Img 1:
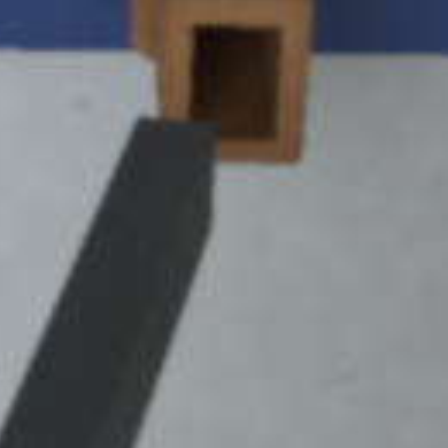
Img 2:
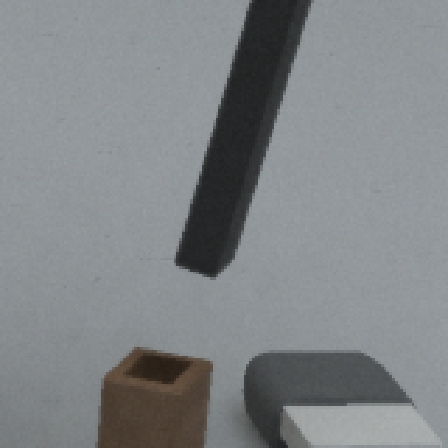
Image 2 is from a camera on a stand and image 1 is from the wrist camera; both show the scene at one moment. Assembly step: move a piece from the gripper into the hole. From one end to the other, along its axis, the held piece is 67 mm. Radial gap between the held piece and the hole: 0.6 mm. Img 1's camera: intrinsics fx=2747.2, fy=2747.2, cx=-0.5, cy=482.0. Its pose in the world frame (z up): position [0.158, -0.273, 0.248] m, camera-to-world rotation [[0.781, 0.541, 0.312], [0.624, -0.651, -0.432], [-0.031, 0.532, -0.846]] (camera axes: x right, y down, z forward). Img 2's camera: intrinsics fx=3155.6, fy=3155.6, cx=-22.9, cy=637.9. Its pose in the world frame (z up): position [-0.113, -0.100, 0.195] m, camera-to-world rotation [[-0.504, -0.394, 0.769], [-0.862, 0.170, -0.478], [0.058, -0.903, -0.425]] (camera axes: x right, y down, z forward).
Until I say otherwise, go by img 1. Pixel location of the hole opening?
(234, 83)

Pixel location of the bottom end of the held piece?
(176, 170)

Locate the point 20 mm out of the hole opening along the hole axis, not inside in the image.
(245, 194)

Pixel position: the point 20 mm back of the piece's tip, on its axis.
(127, 294)

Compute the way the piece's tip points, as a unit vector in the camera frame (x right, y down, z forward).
[0.22, -0.52, 0.83]

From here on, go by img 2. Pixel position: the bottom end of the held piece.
(203, 264)

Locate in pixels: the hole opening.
(158, 368)

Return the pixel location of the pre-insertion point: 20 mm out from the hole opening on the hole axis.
(170, 229)

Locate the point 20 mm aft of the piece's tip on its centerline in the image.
(244, 127)

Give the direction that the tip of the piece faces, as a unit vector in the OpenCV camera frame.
[-0.23, 0.85, 0.47]

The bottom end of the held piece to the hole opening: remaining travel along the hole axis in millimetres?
16 mm

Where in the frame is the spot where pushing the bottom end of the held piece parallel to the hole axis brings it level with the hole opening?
(193, 375)

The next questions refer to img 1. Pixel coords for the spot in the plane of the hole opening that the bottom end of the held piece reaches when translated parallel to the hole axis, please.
(171, 83)

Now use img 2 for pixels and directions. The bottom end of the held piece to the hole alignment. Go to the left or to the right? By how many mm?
5 mm left

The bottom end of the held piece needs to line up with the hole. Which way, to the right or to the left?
left

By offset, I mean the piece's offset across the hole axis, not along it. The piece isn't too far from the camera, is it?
No, it isn't.

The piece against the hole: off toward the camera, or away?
toward the camera

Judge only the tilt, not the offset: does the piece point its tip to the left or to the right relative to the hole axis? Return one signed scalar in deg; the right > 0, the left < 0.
-11

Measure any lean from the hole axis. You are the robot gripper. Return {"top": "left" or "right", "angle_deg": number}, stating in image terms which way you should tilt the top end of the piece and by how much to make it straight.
{"top": "left", "angle_deg": 11}

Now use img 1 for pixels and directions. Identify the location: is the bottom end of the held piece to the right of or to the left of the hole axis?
left

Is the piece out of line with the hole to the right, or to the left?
left
